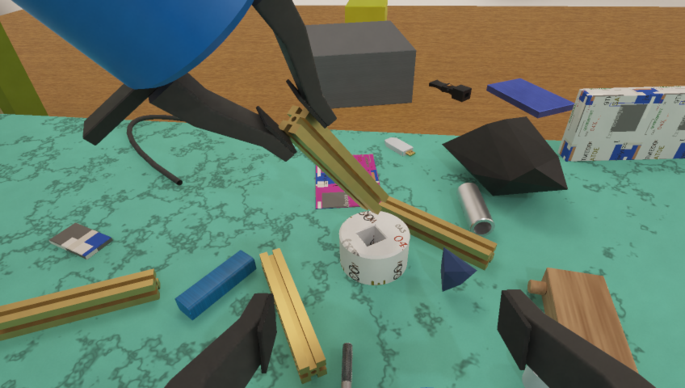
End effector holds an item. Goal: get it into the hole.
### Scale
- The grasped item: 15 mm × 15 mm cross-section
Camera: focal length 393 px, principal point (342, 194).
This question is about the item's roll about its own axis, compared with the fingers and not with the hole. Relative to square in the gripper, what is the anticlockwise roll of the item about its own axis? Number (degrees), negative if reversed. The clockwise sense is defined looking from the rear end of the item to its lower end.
26.5
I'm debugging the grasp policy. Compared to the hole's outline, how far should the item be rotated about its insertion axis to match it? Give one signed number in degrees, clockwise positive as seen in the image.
19.2°
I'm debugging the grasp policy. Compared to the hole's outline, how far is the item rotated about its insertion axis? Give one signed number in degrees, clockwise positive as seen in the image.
-19.2°
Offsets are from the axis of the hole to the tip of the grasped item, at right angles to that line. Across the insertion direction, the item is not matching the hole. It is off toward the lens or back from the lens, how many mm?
Back from the lens, 9.1 mm.
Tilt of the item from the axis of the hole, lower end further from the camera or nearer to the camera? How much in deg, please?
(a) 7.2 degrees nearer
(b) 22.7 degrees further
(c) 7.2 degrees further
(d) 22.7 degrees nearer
b
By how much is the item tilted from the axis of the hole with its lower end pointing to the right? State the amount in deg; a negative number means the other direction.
27.1
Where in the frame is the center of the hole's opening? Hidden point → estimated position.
(371, 235)
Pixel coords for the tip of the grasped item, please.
(375, 202)
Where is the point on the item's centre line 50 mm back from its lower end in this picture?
(337, 164)
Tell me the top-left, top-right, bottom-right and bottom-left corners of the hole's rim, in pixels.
(355, 232), (374, 224), (386, 237), (367, 245)
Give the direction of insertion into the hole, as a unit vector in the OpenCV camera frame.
[0.03, 0.80, 0.60]
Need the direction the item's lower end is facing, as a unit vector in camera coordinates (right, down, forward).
[0.50, 0.46, 0.73]
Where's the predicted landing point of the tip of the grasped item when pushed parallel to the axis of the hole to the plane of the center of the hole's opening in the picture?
(374, 226)
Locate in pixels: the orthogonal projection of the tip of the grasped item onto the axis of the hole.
(371, 210)
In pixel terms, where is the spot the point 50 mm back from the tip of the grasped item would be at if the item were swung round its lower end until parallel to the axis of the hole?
(377, 137)
